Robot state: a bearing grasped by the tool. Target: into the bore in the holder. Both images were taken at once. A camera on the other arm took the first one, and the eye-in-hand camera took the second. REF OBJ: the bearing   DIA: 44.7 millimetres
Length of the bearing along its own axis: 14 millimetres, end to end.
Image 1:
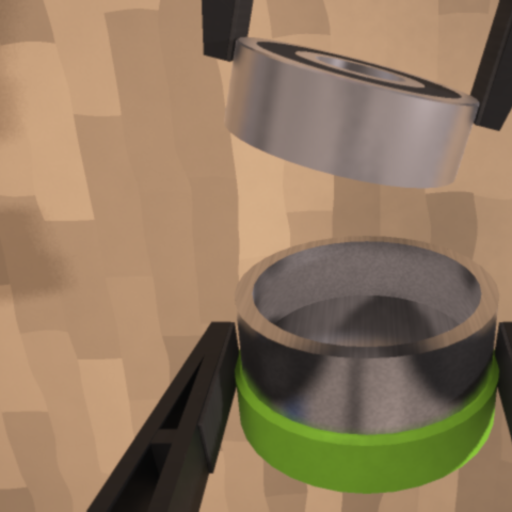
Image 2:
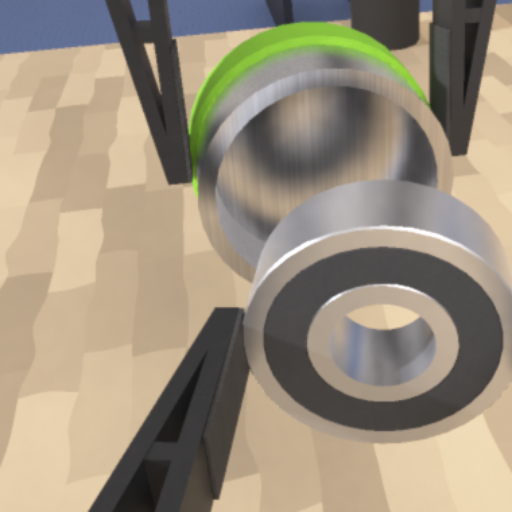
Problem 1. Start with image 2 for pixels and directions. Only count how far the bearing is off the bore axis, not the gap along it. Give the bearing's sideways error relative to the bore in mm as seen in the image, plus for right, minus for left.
+2 mm
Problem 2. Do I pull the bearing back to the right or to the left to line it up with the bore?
left
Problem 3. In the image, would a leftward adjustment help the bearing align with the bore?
Yes
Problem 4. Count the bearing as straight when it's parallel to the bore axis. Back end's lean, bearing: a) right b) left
b
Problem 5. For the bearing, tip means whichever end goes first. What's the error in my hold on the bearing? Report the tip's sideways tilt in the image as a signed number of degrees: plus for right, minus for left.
14°
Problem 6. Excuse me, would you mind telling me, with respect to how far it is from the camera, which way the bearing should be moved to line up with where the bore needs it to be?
Nearer the camera
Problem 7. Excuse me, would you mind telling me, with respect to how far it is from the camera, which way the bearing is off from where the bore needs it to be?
Too far from the camera
